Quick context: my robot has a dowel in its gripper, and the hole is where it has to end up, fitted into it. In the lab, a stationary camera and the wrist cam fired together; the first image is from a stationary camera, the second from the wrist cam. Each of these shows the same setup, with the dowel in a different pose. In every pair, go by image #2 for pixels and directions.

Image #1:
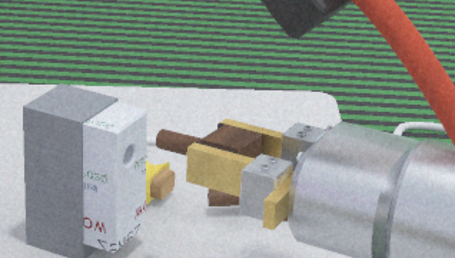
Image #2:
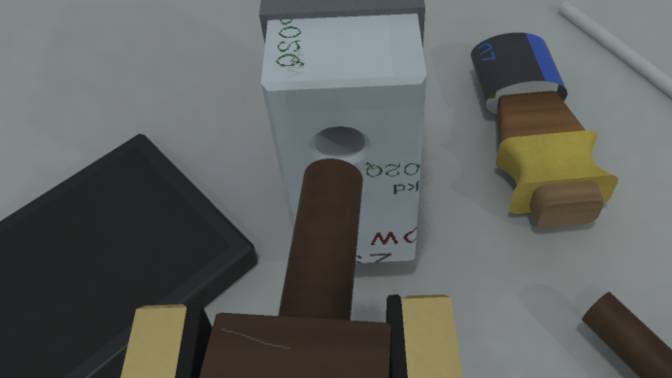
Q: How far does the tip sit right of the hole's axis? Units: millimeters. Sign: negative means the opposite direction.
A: -1.3

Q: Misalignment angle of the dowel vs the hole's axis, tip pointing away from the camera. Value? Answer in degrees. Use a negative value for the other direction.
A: 4
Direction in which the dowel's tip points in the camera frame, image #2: [0.07, -0.68, 0.73]

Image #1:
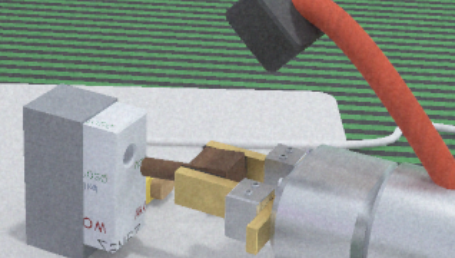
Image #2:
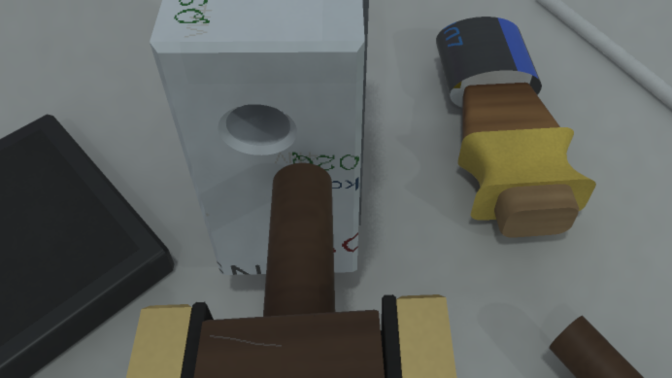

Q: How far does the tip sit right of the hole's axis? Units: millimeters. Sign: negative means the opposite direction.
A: 8.2

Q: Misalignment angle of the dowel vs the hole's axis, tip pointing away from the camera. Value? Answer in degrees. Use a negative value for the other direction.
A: 7
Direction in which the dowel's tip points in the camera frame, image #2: [-0.06, -0.65, 0.76]

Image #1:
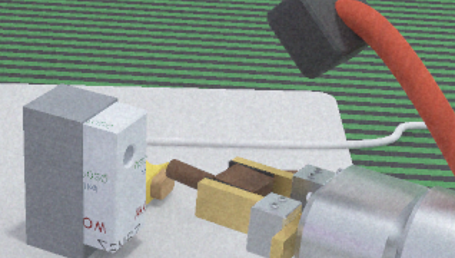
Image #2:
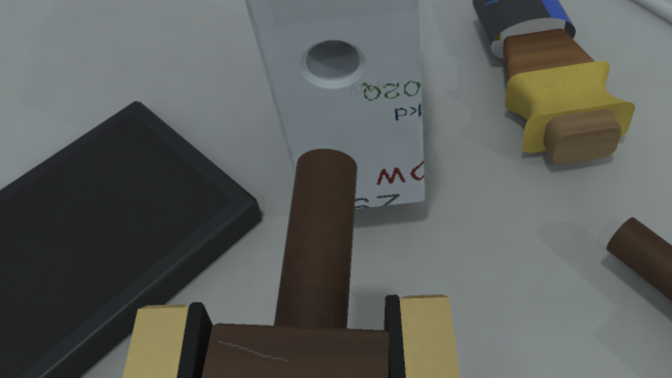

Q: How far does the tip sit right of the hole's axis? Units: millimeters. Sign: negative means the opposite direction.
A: -1.9

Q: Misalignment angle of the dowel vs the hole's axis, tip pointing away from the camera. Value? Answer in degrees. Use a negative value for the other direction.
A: -4
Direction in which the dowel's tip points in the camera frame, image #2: [0.04, -0.76, 0.65]

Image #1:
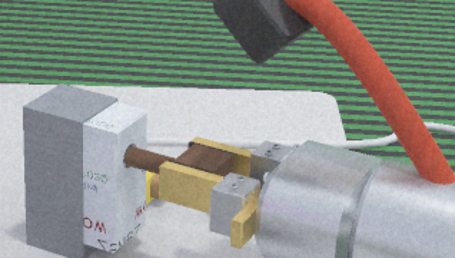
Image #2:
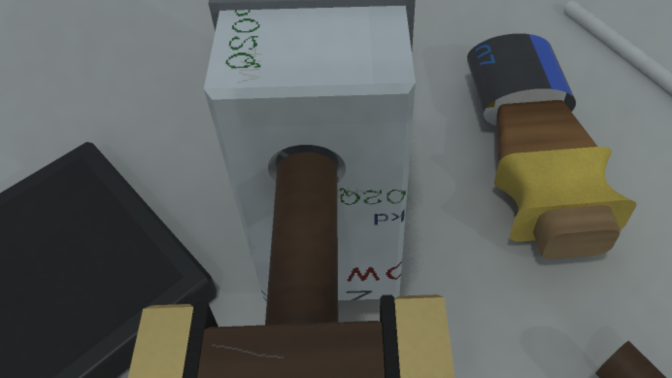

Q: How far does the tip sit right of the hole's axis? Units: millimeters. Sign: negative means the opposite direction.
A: 0.0

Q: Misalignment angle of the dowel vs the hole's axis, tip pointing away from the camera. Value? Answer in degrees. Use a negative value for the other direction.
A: 0
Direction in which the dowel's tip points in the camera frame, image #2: [-0.04, -0.73, 0.68]

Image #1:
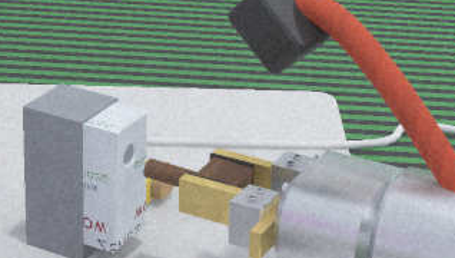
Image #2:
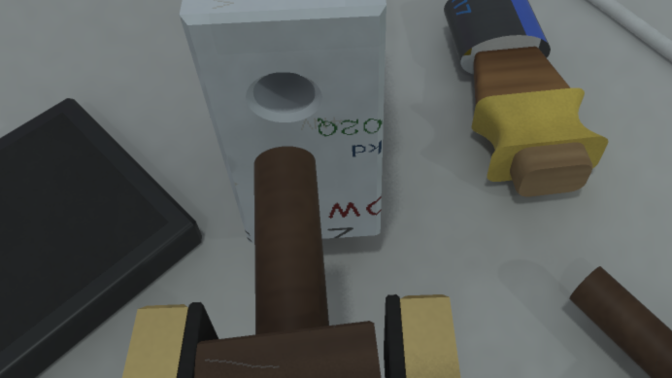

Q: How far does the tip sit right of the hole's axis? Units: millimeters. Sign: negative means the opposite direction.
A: 0.4

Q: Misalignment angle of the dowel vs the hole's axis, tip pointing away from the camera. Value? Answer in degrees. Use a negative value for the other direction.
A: -3
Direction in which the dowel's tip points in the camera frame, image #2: [-0.12, -0.78, 0.62]

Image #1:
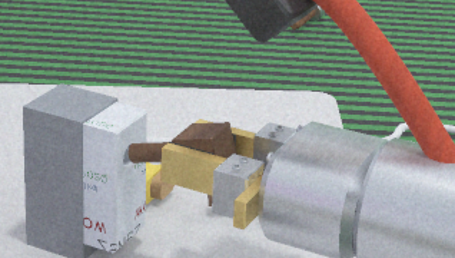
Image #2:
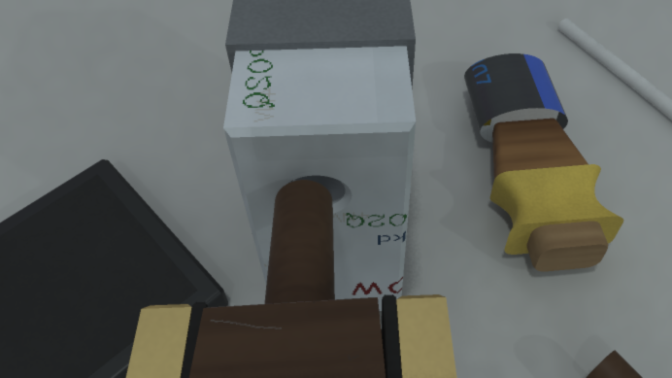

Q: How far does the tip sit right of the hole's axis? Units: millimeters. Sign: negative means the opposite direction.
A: -2.2

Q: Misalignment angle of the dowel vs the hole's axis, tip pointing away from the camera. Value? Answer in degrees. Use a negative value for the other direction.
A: 16
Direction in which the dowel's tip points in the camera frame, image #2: [-0.06, -0.52, 0.85]
